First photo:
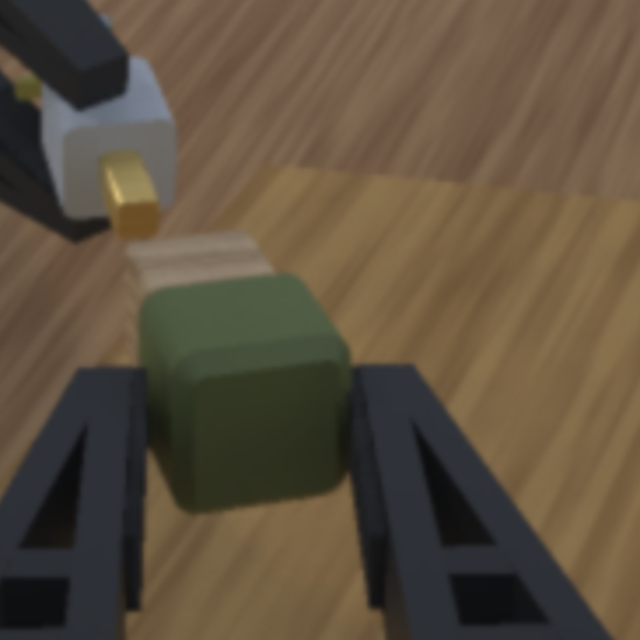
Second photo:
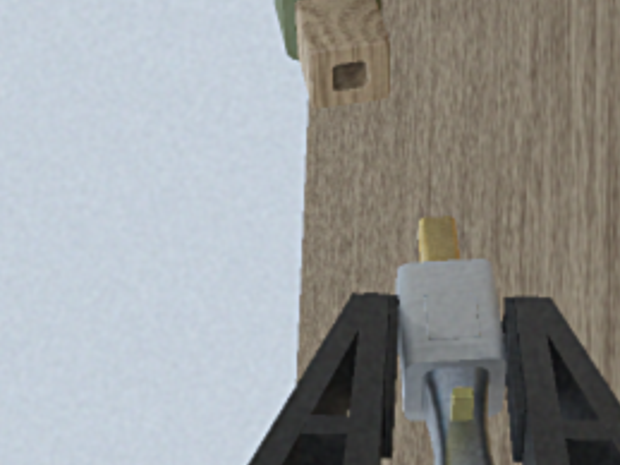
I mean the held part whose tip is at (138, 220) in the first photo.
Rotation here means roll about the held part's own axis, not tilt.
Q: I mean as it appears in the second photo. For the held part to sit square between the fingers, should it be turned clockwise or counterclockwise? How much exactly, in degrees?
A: 1° counterclockwise
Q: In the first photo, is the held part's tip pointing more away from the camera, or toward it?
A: toward
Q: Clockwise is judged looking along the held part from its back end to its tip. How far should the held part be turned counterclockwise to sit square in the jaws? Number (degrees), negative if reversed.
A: 1
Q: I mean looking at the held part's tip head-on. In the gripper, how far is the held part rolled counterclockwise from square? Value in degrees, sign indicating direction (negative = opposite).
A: 1
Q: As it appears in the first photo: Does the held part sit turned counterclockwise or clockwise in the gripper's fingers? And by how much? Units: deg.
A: 1° counterclockwise
